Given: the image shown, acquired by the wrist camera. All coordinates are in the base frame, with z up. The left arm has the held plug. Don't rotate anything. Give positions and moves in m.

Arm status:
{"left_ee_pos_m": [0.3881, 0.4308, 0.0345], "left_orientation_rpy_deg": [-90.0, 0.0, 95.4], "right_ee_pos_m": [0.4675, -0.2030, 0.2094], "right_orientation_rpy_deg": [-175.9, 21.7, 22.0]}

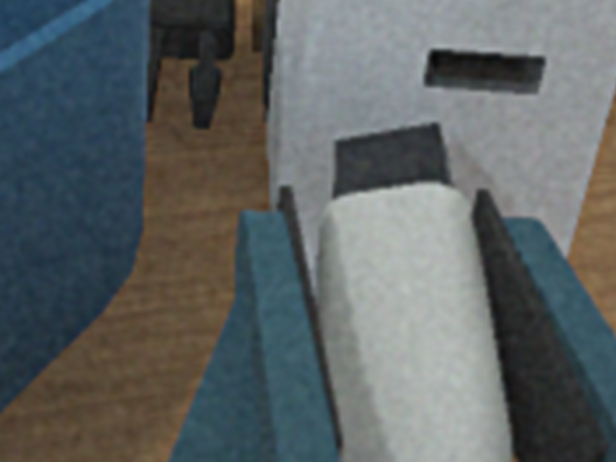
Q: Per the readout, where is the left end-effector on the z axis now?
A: 0.0345
